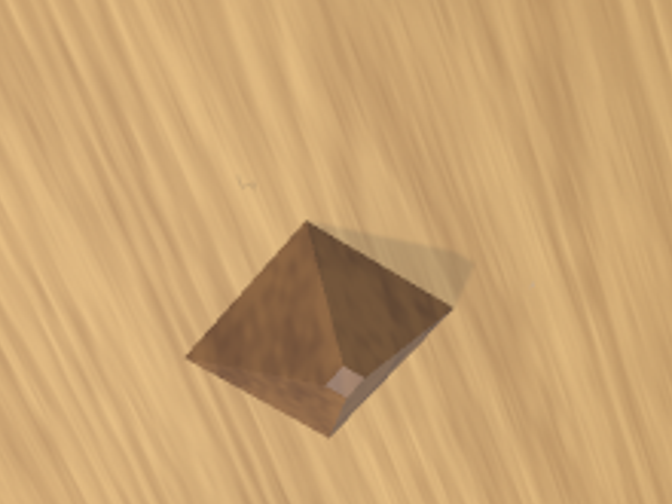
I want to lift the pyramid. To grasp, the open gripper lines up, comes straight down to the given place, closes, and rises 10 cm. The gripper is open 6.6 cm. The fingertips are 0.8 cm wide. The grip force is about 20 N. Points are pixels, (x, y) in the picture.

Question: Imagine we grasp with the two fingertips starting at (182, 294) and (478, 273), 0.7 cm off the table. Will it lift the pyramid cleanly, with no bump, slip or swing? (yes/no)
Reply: no
